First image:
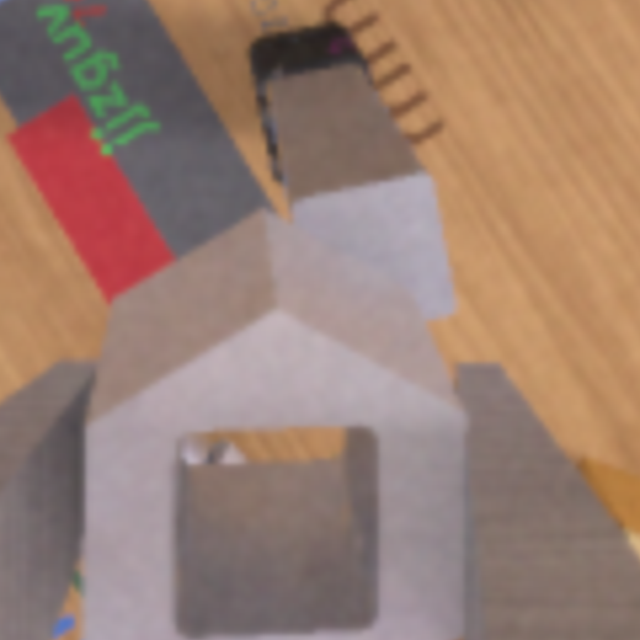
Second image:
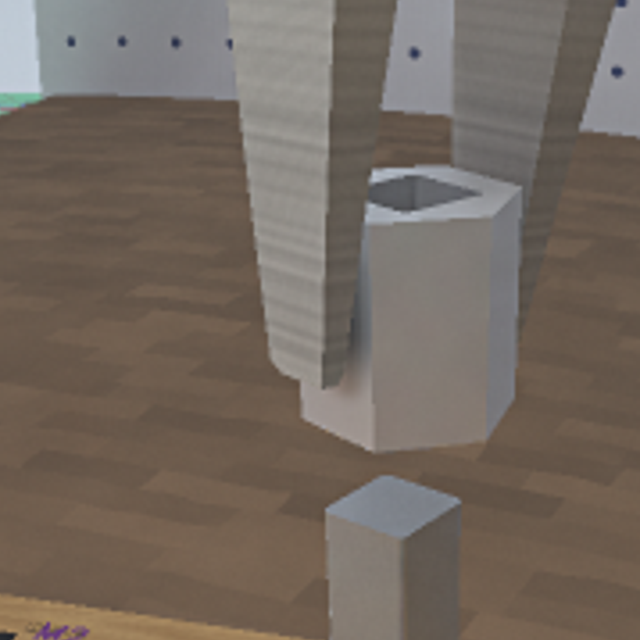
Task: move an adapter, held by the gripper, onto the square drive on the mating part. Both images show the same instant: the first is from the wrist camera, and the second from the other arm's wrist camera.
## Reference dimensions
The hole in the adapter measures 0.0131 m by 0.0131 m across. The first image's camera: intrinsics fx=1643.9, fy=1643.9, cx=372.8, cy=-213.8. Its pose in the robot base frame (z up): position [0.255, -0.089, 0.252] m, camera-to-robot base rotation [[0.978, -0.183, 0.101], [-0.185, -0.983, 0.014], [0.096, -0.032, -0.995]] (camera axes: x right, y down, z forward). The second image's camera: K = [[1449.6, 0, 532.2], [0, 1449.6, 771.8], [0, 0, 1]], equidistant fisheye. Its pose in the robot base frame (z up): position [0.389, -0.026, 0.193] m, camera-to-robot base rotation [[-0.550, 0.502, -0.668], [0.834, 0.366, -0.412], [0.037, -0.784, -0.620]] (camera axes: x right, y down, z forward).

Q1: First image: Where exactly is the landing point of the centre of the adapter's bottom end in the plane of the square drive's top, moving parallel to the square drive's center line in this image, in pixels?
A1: (260, 352)
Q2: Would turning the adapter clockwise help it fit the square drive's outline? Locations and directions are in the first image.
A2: No.
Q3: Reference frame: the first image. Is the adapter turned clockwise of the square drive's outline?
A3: Yes.
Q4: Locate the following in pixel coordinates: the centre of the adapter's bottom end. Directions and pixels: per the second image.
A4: (409, 409)
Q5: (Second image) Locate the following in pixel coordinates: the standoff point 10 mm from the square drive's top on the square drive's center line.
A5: (392, 433)
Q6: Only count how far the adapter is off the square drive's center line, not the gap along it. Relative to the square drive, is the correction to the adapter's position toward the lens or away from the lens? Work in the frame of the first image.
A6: Toward the lens
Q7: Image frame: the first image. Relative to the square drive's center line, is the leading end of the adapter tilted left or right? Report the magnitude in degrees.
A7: 0°
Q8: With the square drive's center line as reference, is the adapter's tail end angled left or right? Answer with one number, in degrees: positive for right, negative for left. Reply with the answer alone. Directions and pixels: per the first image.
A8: 0
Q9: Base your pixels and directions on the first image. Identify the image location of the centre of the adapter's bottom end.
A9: (263, 381)
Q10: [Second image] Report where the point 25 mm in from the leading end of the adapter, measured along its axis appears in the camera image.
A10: (409, 227)
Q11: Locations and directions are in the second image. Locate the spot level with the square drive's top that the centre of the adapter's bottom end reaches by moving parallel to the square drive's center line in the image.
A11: (410, 461)
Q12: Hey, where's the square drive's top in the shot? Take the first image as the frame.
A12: (373, 258)
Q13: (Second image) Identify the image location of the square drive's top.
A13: (393, 505)
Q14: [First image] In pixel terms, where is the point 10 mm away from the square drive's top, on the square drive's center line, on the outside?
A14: (385, 289)
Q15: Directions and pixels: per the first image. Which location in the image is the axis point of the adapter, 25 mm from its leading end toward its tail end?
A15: (274, 503)
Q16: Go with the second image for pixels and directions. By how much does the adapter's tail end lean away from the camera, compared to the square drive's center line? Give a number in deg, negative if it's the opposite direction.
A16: 0
